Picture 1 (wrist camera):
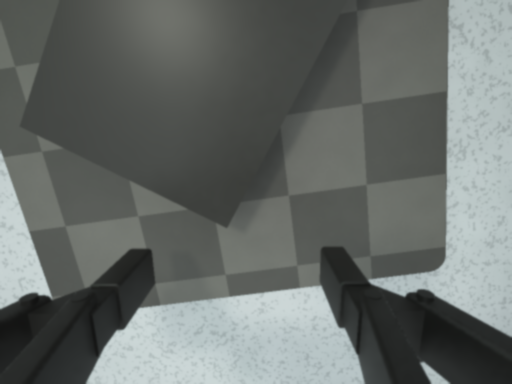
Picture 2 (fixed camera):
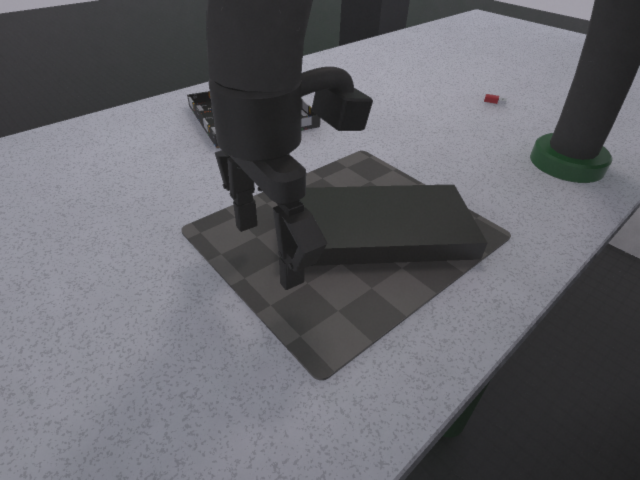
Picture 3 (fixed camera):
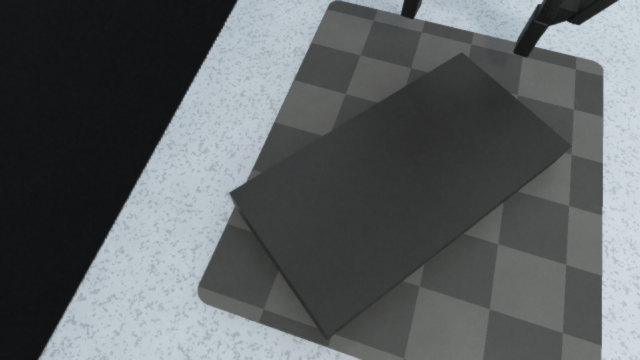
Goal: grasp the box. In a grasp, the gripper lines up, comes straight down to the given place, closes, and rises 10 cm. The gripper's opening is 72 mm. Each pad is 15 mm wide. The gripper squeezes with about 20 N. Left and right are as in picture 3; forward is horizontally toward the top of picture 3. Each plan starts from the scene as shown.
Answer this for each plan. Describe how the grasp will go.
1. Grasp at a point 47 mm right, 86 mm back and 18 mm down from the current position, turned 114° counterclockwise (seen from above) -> It slips out as the fingers close.
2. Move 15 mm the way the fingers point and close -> The fingers miss it, and close on air.
